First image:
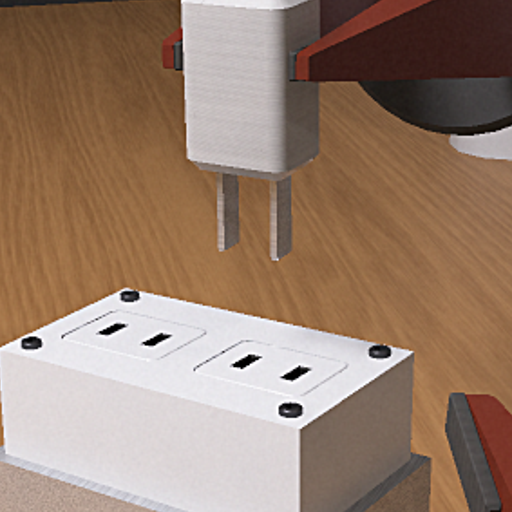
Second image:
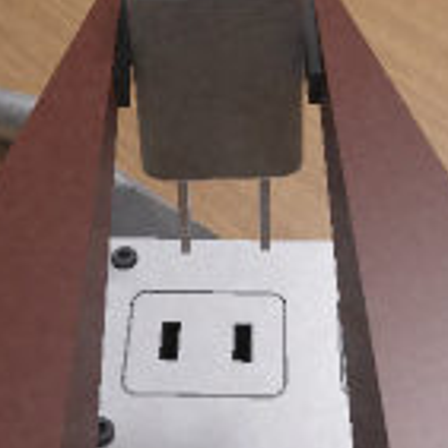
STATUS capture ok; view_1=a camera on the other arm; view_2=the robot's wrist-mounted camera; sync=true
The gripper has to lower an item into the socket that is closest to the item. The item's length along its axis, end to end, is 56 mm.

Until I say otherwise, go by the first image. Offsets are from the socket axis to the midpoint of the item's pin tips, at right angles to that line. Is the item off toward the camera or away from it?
away
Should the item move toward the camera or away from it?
toward
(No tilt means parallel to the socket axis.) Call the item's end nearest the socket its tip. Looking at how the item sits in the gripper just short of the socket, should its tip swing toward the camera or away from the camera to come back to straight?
Its tip should swing 3° toward the camera.
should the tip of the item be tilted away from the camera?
no
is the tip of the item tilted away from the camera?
yes
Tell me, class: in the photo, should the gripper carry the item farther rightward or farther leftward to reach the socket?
It should carry it farther rightward.
